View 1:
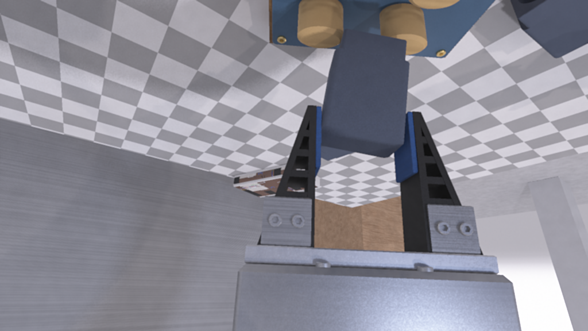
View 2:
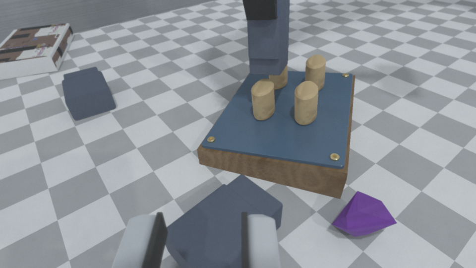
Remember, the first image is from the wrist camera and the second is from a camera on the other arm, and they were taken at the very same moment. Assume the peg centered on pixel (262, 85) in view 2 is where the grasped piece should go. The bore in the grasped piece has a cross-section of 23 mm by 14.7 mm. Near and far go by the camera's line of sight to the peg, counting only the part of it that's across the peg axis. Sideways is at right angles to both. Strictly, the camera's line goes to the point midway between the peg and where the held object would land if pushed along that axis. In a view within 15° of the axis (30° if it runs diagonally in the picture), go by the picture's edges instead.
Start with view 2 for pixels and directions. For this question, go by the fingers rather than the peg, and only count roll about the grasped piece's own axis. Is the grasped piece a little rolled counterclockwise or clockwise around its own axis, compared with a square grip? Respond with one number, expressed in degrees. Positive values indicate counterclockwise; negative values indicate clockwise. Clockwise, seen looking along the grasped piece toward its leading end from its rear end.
0

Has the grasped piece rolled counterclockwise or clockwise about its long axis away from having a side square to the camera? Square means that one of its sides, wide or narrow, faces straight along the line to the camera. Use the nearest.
Clockwise

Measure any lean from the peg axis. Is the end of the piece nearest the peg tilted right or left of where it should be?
left

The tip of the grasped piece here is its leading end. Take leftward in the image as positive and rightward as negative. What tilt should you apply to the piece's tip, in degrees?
-3°

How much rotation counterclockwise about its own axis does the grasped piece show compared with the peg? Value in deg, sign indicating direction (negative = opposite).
1

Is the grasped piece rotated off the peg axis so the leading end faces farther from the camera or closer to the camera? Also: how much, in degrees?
Closer, 8 degrees

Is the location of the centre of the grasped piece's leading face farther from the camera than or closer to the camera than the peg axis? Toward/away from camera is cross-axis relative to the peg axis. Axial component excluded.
Farther

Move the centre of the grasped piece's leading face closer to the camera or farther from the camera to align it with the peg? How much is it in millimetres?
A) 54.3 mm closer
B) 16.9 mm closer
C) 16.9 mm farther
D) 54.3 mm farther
B

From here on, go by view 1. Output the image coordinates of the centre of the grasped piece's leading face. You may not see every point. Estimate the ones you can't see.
x=369, y=50

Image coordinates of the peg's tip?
x=404, y=47

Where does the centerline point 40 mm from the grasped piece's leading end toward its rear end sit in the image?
x=359, y=123

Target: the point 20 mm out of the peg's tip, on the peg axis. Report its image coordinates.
x=407, y=82

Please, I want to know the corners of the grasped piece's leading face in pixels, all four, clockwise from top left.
x=344, y=27, x=408, y=39, x=390, y=69, x=336, y=58

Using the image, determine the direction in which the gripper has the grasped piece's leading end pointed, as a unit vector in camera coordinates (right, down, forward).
[0.19, -0.93, 0.31]

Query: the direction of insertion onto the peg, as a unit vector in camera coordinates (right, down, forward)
[0.04, -0.95, 0.30]

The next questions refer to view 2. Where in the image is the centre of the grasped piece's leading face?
x=269, y=68

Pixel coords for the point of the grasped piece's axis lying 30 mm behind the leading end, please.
x=269, y=22

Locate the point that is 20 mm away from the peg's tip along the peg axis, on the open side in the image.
x=260, y=56

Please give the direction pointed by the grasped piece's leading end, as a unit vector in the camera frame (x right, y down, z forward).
[0.06, 0.86, 0.50]

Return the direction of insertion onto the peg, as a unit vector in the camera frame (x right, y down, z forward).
[0.12, 0.78, 0.61]

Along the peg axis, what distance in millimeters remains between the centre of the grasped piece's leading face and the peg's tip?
3.4 mm

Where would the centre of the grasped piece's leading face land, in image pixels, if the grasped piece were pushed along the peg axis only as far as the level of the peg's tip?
x=269, y=73

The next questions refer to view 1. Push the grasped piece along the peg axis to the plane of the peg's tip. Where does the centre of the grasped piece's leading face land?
x=369, y=44

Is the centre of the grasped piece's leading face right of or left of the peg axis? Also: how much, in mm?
Left, 16.1 mm

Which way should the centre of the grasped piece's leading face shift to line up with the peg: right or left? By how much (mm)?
Right, 16.1 mm
